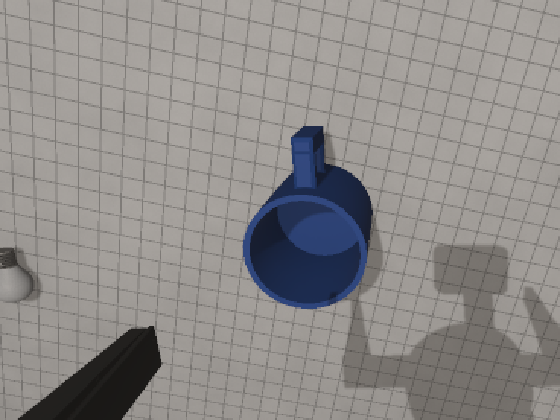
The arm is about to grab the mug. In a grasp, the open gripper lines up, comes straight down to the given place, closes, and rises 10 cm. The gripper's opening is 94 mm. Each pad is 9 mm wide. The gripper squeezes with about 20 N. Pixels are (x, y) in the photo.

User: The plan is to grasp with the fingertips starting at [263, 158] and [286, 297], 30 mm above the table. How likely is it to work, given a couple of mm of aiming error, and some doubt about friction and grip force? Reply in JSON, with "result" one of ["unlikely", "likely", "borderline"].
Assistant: {"result": "borderline"}
